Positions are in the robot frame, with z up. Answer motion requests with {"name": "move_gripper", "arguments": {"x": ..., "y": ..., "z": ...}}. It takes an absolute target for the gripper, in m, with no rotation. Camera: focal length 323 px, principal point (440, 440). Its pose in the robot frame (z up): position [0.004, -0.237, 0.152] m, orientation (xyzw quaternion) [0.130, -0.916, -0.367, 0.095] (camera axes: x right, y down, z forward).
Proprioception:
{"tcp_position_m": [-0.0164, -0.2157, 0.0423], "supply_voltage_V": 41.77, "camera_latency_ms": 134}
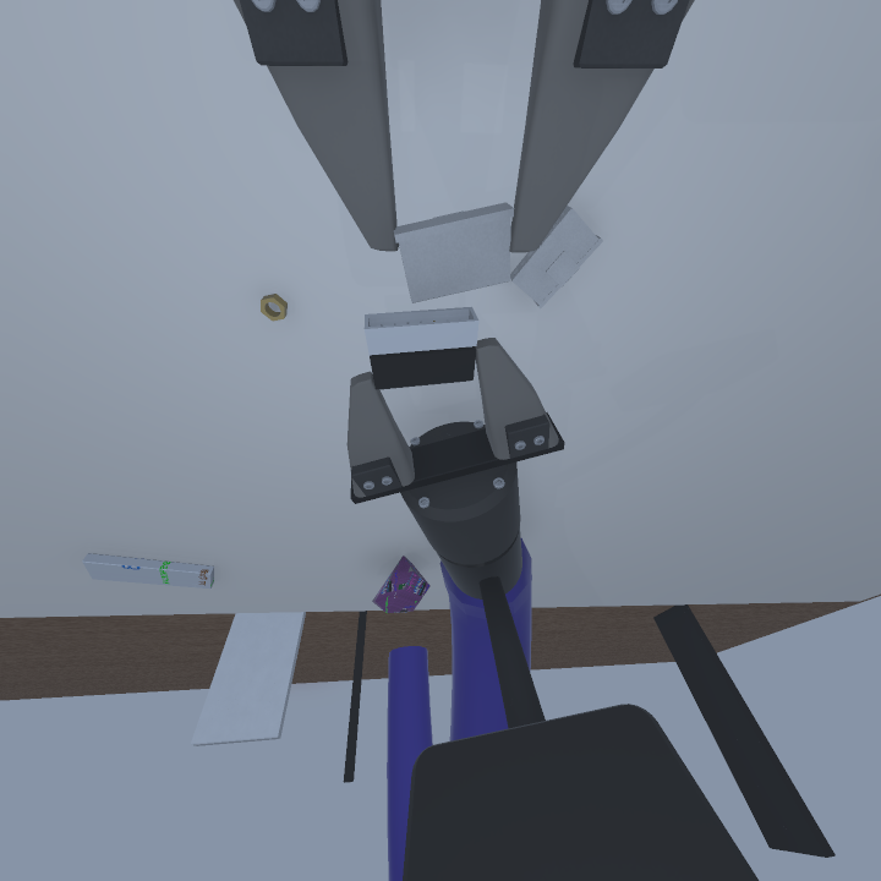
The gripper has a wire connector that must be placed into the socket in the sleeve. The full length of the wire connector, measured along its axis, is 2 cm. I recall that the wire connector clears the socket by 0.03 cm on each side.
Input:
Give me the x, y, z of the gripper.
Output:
[-0.0164, -0.2157, 0.0423]

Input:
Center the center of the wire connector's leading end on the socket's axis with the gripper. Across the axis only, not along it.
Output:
{"name": "move_gripper", "arguments": {"x": -0.0041, "y": -0.2112, "z": 0.0523}}
